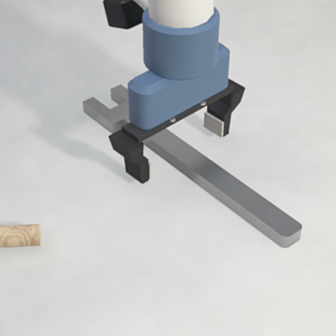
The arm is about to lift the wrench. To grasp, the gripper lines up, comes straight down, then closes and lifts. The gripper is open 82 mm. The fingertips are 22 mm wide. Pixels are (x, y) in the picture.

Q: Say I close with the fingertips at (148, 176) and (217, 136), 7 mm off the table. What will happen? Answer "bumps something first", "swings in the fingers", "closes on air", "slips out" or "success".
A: success
